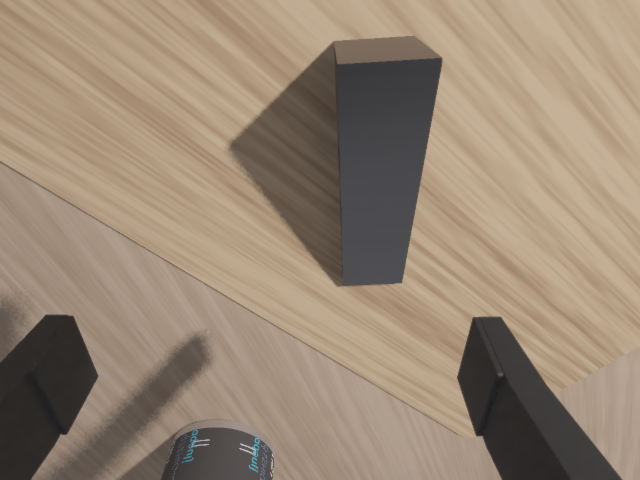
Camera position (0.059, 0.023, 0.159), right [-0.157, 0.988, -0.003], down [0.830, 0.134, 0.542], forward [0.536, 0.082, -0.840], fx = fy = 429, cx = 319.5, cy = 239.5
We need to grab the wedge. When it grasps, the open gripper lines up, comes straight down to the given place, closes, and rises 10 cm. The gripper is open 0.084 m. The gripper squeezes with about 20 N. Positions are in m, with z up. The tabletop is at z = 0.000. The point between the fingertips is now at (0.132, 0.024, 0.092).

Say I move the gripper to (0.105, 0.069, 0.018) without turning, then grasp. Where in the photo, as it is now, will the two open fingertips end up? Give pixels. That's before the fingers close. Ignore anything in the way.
(310, 145) and (554, 146)

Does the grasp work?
Yes.
